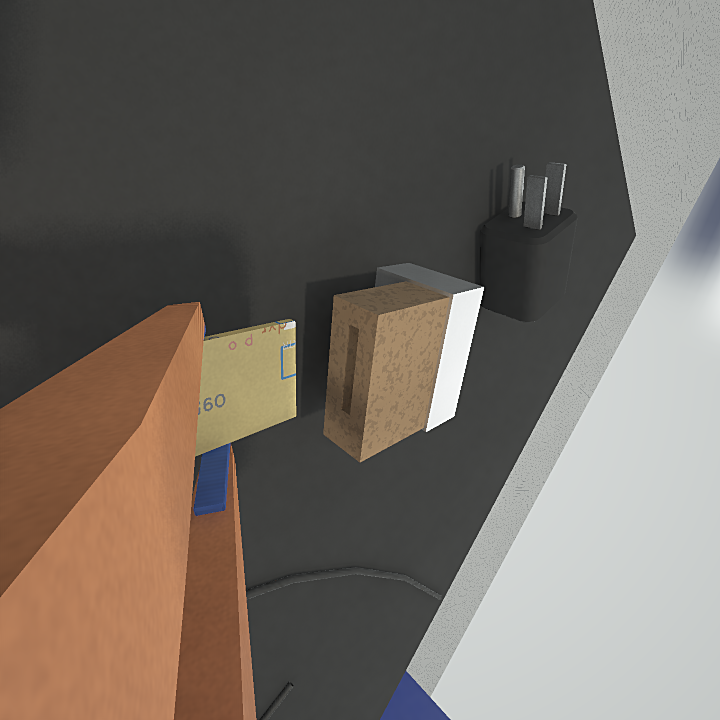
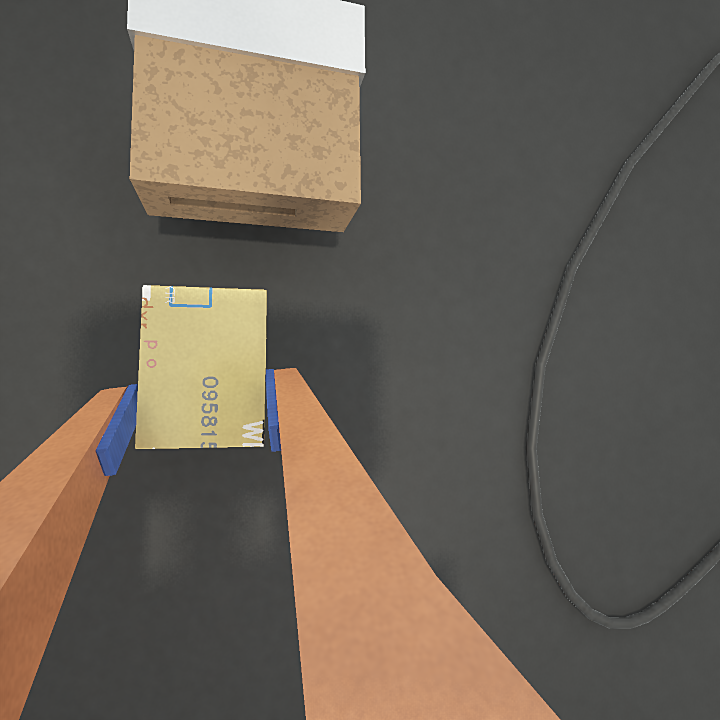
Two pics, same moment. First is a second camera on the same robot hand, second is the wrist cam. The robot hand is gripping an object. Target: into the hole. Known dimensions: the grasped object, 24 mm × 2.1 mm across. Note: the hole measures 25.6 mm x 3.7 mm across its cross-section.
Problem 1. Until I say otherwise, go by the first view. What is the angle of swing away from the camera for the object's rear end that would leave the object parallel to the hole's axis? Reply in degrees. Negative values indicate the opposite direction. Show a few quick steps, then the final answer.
Leading end at [293, 369]
20 mm back along its center line: [213, 393]
If it were straight, that would be at [212, 394]
The difference has a component of 0.6 px toward the camera
At about 1.91 px/mm, that's 0.6 / 1.91 = 0.3 mm
Its rear end leans asin(0.3 / 20) = 1° that way, so its leading end points away from the camera
So: 1
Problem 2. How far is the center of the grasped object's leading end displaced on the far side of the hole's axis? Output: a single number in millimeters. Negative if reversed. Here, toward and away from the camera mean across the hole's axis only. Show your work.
The first view: leading end at [293, 369], hole at [349, 371]
The second view: leading end at [207, 288], hole at [235, 207]
Let g be the gap along the axis, d the offset away from the first view's camera, and s the offset downward in the first view
s ≈ -4.9 mm
In the first view it looks 12.1 mm out along the axis: 0.78 g + 0.63 d + 0.02 s = 12.1
In the second view it looks -5.3 mm across the axis (right is positive): 0.59 d + 0.81 s = -5.3
Solving: g = 17.5 mm, d = -2.3 mm
So: -2.3
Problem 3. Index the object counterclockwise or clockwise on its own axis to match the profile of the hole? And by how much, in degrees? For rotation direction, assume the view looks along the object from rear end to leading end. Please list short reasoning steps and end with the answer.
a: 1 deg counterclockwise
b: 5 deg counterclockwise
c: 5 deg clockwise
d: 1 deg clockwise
Across its leading end, its midline runs from [292, 319] to [294, 414]
Matched to the hole, that would run from [295, 321] to [291, 412]
So it's rolled about 5° counterclockwise
So: c
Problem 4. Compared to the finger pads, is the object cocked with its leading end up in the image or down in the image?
down
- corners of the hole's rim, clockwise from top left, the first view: [349, 324], [359, 329], [349, 415], [341, 409]
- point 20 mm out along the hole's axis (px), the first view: [286, 393]
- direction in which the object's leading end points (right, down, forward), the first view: [0.72, -0.23, 0.66]
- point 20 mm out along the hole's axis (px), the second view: [233, 300]
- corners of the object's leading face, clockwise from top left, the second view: [142, 284], [266, 289], [267, 292], [146, 287]
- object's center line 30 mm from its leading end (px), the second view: [202, 437]
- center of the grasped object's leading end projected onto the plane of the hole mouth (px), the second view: [208, 206]
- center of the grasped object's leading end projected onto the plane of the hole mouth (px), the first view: [348, 351]
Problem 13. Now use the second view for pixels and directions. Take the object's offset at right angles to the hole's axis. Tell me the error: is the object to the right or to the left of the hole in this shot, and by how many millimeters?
To the left, 5.3 millimeters
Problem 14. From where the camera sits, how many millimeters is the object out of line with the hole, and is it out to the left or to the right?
5.3 mm, to the left
